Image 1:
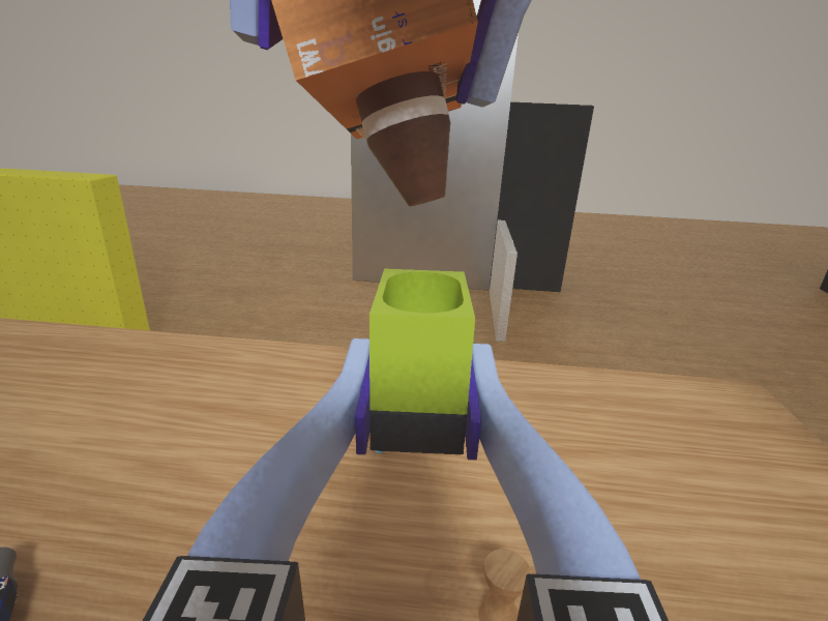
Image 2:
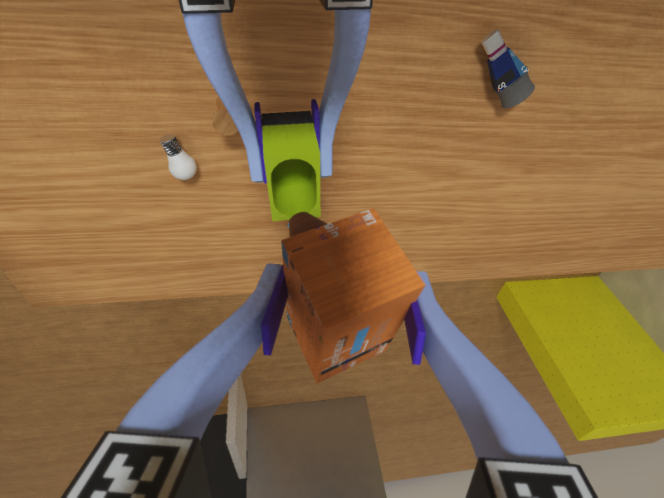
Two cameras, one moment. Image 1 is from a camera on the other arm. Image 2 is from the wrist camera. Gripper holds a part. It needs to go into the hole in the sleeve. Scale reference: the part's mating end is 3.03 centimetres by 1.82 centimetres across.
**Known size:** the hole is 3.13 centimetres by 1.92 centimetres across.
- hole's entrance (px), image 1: (423, 289)
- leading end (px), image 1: (427, 201)
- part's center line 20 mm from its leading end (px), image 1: (403, 112)
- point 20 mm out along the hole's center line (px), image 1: (426, 208)
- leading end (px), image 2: (299, 223)
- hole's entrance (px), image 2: (294, 189)
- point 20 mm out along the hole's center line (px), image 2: (298, 220)
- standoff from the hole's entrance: 21.8 mm
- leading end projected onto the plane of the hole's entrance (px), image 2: (294, 189)
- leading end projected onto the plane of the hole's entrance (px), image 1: (423, 290)

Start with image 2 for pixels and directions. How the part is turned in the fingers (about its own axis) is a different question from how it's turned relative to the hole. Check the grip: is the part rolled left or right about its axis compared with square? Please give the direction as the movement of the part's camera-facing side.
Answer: right

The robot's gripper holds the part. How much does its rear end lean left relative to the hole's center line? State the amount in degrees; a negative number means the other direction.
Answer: -17.0

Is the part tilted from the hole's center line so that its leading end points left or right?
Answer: left

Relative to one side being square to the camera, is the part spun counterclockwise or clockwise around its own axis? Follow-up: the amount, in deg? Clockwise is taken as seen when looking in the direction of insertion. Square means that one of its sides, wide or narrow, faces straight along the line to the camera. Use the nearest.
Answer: clockwise, 16.1°

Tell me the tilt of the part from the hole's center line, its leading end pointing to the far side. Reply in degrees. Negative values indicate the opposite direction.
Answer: -11.3

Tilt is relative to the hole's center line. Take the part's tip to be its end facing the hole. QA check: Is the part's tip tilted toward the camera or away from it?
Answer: The tip is tilted 11.3° toward the camera.

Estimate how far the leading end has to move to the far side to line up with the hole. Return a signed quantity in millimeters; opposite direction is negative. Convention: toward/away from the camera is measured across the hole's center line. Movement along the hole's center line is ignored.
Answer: 0.1

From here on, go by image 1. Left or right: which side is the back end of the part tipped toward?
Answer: Left
